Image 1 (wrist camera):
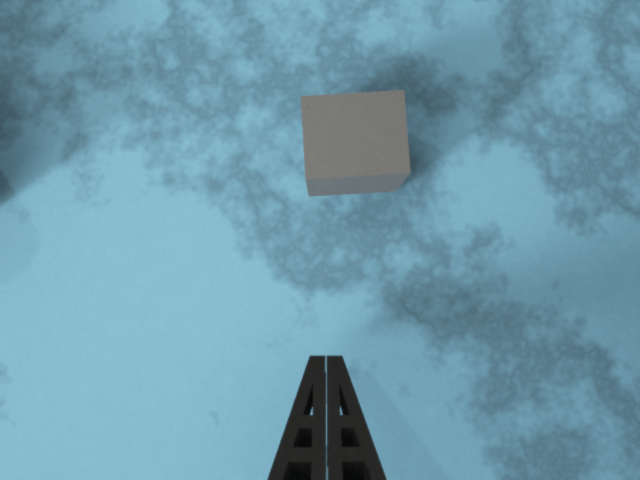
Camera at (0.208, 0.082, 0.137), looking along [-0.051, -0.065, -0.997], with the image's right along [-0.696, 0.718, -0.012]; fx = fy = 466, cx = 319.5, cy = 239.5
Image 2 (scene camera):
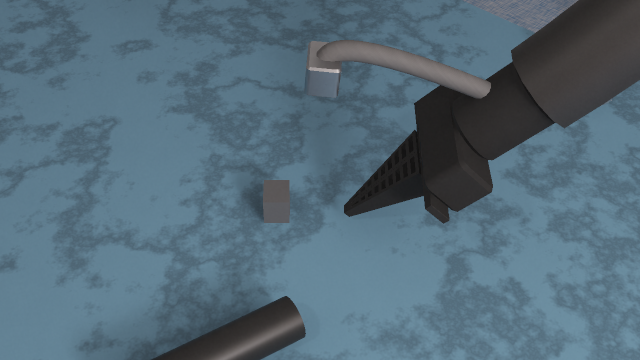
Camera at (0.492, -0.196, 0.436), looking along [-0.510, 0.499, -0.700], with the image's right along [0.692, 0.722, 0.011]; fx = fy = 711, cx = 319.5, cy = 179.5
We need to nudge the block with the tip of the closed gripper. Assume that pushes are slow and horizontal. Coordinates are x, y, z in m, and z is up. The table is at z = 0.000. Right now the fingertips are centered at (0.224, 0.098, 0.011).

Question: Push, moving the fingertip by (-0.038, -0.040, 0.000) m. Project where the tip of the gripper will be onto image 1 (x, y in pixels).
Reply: (319, 158)

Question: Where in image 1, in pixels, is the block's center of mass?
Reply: (352, 147)

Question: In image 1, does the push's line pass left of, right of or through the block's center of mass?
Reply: Left of it

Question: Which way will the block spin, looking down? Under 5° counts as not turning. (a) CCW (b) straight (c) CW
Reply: c

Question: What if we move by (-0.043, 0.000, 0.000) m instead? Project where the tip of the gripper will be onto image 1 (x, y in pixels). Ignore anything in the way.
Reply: (436, 246)
